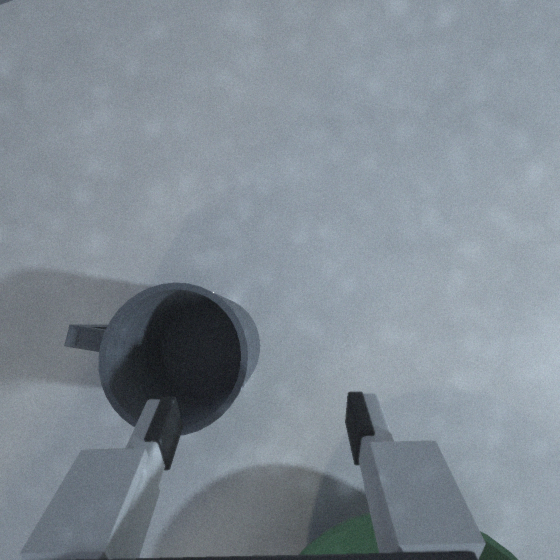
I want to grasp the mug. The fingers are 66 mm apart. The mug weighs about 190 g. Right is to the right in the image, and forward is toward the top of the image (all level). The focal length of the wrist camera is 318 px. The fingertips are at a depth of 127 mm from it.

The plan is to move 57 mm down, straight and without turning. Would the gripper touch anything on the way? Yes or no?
Yes

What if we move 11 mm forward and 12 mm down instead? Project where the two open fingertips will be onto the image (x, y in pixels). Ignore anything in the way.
(189, 377) and (340, 373)

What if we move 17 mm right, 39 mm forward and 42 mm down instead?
(240, 316) and (361, 312)

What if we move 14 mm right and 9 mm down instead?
(219, 405) and (374, 401)

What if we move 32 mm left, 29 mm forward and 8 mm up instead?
(93, 338) and (264, 333)

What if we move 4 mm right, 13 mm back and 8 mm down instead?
(195, 439) and (354, 435)

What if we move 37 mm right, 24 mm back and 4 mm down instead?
(272, 472) and (439, 467)

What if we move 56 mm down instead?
(212, 385) and (327, 382)
